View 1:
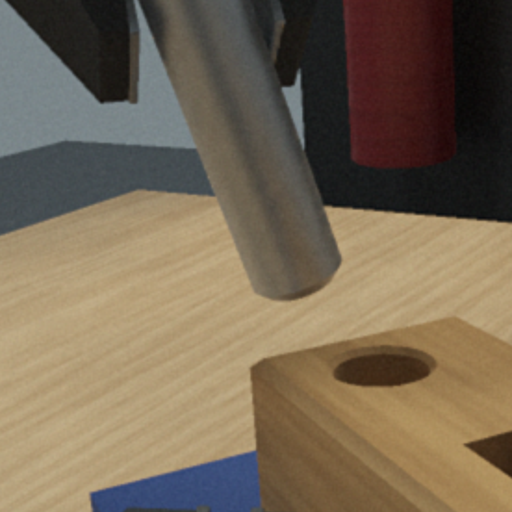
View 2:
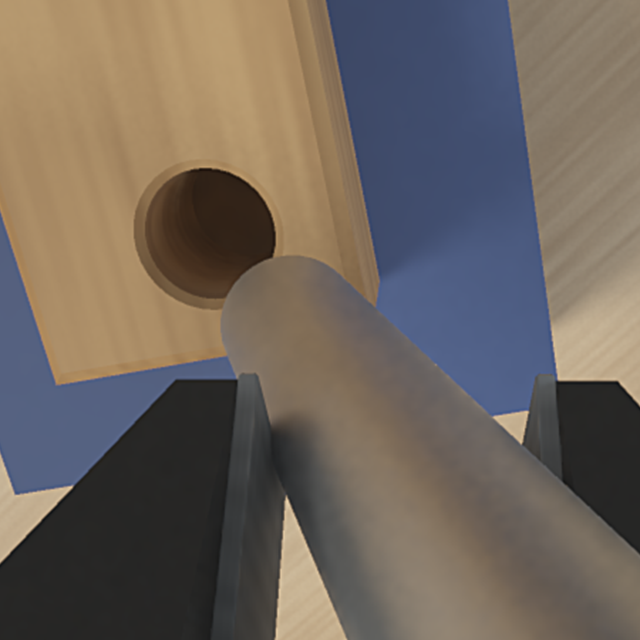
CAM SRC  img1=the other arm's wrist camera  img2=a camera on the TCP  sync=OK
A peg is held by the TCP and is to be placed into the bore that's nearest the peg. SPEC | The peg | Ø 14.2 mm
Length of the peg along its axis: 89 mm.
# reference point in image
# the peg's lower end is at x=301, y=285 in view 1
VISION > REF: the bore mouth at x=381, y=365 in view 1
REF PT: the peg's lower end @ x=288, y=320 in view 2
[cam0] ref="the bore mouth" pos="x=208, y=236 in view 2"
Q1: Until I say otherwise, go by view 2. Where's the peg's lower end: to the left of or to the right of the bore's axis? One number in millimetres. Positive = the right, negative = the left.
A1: 10.1
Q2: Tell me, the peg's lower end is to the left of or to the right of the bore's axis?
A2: right
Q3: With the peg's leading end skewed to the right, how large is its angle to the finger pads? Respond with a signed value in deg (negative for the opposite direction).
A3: -17
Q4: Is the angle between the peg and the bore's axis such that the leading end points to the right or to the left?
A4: left
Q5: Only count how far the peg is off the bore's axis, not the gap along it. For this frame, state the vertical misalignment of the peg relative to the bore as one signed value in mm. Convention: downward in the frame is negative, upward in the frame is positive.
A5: -6.4 mm
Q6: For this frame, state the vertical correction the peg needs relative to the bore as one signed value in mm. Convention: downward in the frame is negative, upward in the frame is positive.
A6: +6.4 mm
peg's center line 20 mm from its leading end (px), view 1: x=255, y=163
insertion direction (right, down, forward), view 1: [0.05, 0.94, 0.34]
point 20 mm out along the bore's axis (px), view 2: x=167, y=275
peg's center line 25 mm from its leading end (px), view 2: x=340, y=395
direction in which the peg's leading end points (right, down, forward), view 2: [-0.28, -0.34, 0.90]
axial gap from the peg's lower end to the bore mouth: 12.2 mm
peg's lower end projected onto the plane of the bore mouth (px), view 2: x=300, y=292
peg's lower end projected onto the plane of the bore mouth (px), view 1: x=306, y=360
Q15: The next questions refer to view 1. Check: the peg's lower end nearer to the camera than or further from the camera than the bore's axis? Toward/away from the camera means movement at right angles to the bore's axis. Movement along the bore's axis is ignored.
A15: further
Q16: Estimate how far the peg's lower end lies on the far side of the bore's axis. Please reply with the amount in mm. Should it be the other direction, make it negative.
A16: 3.4
